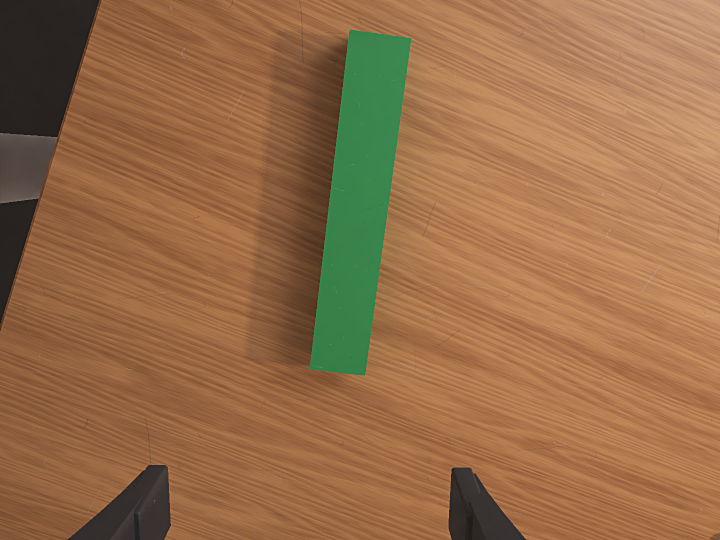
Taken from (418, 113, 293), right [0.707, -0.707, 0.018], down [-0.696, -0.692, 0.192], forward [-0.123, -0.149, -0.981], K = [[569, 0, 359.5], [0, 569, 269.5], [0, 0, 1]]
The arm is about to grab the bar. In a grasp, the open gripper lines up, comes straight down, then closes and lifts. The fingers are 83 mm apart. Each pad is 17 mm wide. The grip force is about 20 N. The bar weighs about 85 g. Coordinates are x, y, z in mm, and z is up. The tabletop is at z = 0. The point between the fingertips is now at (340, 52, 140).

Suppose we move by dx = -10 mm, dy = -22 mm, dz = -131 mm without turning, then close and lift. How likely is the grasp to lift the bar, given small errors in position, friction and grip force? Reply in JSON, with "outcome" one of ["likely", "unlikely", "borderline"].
{"outcome": "unlikely"}

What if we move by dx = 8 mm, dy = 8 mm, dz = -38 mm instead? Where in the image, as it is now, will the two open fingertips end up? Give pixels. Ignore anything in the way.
(200, 404) and (431, 407)

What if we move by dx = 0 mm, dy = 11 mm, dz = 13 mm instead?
(124, 496) and (429, 498)

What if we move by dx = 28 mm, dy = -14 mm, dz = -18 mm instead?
(278, 435) and (532, 438)

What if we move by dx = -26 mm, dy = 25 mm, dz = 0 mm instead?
(45, 499) and (327, 501)

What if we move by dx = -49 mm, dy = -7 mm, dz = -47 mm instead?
(137, 517) and (350, 518)

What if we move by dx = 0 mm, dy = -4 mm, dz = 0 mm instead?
(179, 503) and (457, 505)
